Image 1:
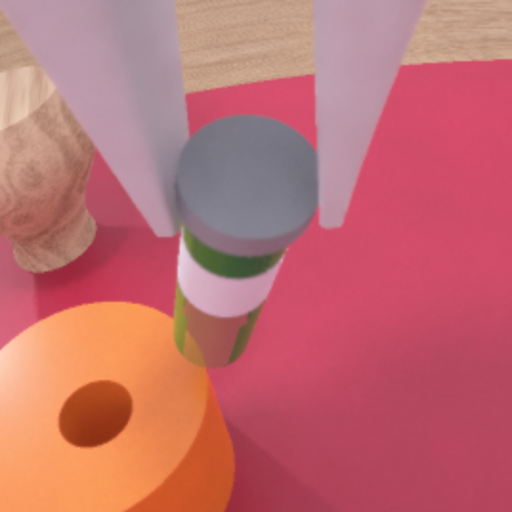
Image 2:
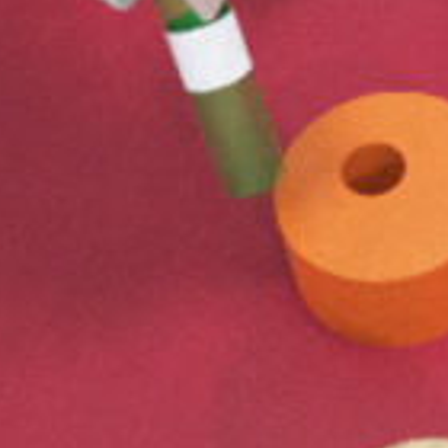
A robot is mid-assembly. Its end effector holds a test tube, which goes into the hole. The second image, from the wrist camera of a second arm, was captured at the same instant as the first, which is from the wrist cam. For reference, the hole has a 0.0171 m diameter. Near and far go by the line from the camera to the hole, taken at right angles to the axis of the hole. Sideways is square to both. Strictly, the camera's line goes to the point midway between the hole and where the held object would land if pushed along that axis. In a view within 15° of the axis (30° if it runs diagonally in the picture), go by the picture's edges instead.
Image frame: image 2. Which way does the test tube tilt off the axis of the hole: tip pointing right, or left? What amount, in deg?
4 deg right

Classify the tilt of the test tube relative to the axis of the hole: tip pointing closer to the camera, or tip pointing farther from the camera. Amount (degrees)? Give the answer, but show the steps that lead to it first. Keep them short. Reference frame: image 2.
Tip at [256, 182]
30 mm back along its center line: [219, 77]
If it were straight, that would be at [232, 106]
The difference has a component of 40.3 px farther from the camera
At about 3.09 px/mm, that's 40.3 / 3.09 = 13.0 mm
Its back end leans asin(13.0 / 30) = 26° that way, so its tip points closer to the camera
=> 26 deg closer
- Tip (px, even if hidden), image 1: [211, 332]
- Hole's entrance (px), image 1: [94, 413]
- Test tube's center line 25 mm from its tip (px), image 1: [222, 285]
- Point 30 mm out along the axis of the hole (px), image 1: [42, 320]
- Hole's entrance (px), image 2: [373, 169]
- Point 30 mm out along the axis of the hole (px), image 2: [358, 94]
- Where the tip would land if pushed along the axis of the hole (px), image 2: [261, 196]
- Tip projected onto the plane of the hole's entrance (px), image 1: [216, 350]
